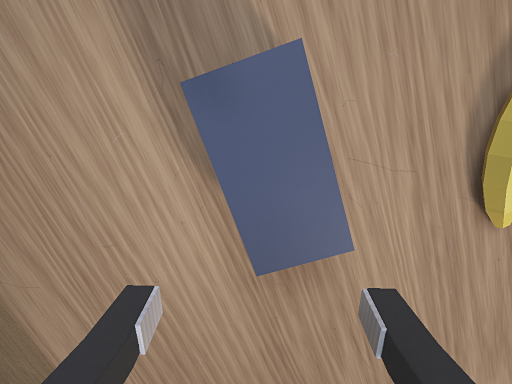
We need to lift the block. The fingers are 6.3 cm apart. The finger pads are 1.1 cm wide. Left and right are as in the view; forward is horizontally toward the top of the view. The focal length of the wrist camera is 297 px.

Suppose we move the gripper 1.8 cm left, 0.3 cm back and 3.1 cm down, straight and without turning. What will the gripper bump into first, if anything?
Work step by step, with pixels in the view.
Path of the gripper's tip: (260, 300) to (217, 253)
Height above the table: 13.1 cm to 10.0 cm
Nothing is in the way.
Answer: Nothing

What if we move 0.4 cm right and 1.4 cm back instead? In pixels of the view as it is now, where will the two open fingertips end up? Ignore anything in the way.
(176, 332) and (364, 335)

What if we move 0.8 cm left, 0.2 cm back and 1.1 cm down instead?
(148, 281) and (325, 283)
